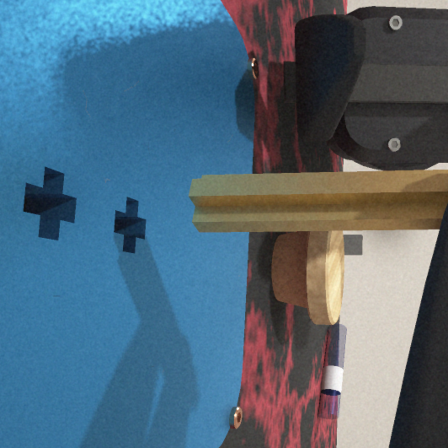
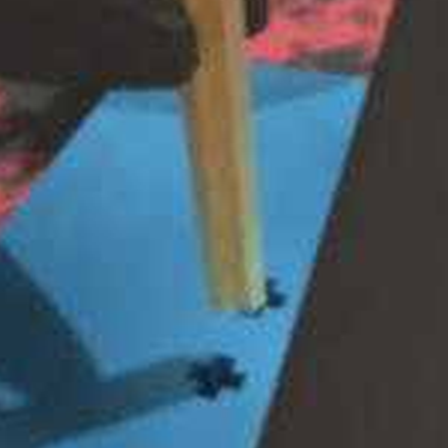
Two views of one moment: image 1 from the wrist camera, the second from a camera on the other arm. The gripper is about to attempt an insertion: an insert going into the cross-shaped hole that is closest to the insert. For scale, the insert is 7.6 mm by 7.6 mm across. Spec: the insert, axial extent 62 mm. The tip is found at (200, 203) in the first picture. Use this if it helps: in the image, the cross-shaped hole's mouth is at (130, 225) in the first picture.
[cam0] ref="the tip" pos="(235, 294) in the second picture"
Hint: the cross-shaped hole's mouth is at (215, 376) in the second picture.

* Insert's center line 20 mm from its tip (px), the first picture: (345, 200)
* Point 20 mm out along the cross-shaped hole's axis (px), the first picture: (263, 226)
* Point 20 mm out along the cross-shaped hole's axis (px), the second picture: (198, 263)
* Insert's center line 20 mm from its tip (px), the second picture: (222, 169)
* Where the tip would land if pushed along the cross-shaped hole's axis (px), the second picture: (243, 361)
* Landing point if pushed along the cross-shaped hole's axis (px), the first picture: (117, 203)
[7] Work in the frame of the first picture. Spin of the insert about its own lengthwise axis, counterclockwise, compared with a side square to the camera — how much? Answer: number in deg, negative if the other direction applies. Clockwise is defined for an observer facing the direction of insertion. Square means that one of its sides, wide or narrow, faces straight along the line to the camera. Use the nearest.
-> -34
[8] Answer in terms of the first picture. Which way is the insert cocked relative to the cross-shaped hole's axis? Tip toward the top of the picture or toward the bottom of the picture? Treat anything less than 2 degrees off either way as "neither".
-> neither
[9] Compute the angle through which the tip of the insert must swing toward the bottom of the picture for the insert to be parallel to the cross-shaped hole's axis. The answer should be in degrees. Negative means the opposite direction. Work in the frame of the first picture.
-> -1
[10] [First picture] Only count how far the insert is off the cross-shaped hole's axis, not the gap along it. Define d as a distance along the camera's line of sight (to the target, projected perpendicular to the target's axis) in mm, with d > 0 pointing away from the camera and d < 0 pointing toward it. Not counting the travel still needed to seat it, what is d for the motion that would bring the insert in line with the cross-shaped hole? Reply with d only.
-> 3
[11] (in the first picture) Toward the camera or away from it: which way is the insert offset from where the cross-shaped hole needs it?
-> Toward
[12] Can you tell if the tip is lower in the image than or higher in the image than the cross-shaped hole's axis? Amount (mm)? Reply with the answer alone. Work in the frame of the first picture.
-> 3 mm higher
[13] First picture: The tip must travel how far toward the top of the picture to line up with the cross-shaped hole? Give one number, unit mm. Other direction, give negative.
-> -3
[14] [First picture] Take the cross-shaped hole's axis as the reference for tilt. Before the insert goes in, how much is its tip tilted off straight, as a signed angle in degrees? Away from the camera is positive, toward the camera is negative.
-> -2°
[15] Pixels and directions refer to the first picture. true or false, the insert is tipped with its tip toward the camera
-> true
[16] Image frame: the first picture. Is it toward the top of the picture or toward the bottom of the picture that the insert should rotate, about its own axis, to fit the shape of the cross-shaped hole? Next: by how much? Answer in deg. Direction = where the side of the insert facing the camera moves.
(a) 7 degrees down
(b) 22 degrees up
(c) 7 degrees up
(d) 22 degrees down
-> d
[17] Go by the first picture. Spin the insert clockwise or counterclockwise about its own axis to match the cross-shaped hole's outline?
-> Counterclockwise
